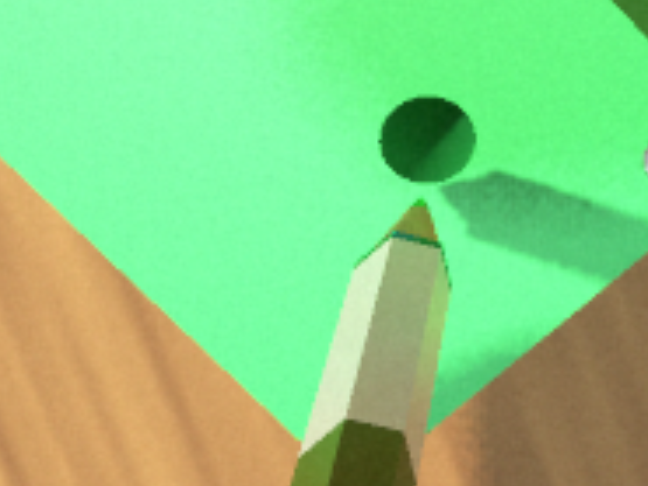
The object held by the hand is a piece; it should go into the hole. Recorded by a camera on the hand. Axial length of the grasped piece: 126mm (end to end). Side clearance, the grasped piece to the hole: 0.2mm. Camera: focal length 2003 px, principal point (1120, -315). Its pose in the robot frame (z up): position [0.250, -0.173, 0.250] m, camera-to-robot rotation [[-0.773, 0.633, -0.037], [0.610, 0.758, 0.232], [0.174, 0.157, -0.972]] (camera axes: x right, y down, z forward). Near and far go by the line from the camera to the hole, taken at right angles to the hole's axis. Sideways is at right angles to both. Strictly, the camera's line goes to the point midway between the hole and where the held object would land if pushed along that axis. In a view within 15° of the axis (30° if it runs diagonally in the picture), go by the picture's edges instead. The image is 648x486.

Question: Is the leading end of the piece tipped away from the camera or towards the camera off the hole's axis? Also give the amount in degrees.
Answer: away, 1.7°
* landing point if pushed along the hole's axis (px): (428, 182)

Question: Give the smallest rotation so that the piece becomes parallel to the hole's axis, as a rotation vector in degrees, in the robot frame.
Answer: [2, 3, 0]
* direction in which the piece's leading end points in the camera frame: [-0.24, -0.15, 0.96]

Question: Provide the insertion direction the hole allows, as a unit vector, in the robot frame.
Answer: [0.00, 0.00, -1.00]

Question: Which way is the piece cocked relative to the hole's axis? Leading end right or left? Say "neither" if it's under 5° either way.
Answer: neither
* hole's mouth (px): (427, 140)
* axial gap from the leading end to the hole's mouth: 3.9 mm

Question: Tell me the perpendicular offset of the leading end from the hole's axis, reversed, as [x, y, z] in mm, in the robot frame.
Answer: [-2.4, -2.9, 0.0]

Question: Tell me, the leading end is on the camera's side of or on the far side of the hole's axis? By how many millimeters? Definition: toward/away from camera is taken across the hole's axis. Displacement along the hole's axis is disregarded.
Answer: far side, 3.5 mm

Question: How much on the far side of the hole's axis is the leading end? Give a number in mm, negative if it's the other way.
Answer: 3.5
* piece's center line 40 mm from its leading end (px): (362, 451)

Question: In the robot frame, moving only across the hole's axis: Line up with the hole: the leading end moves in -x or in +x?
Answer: -x
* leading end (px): (421, 201)

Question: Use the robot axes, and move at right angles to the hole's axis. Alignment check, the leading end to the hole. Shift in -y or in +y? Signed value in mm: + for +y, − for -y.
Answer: -2.9
